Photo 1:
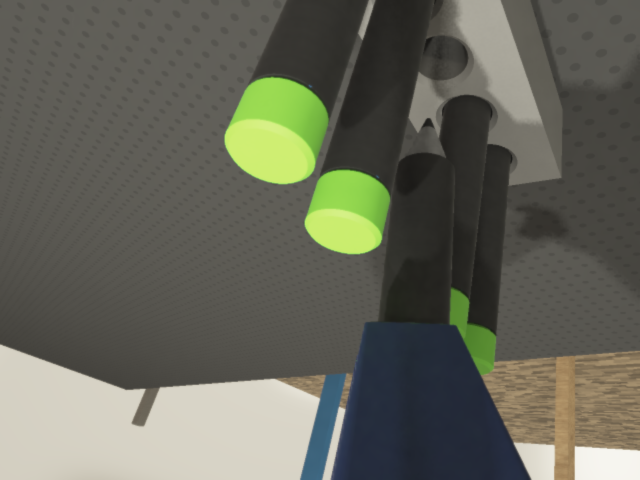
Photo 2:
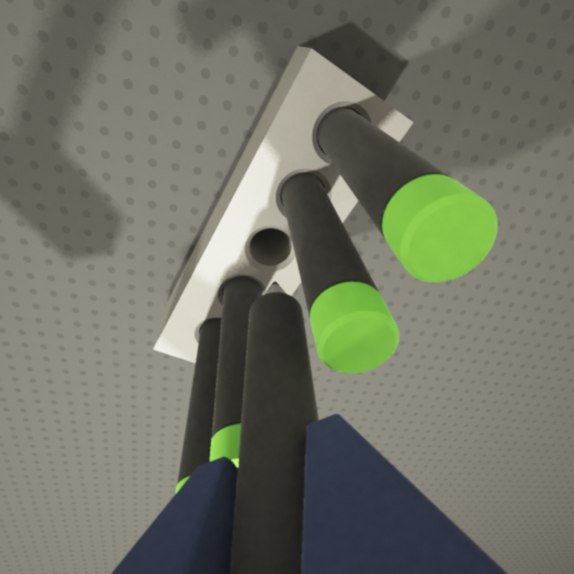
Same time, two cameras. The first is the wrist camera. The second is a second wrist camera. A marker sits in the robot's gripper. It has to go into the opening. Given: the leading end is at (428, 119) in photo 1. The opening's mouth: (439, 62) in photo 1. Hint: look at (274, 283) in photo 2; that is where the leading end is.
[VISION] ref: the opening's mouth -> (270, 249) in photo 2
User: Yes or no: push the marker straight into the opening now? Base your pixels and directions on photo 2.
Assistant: No. Tilt the marker's tail end 2.4° right and 4.3° away from the camera, pivoting on its leading end. Then guide it straight in.
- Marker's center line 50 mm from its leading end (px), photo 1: (417, 269)
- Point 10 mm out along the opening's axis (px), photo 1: (435, 84)
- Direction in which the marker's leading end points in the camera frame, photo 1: [0.16, -0.85, 0.50]
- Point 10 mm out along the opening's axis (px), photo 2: (272, 261)
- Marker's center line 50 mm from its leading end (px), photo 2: (278, 388)
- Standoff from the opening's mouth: 25 mm
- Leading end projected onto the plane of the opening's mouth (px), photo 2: (270, 249)
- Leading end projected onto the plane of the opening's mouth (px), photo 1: (439, 62)

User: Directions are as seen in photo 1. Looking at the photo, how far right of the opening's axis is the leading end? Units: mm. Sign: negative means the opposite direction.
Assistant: 0
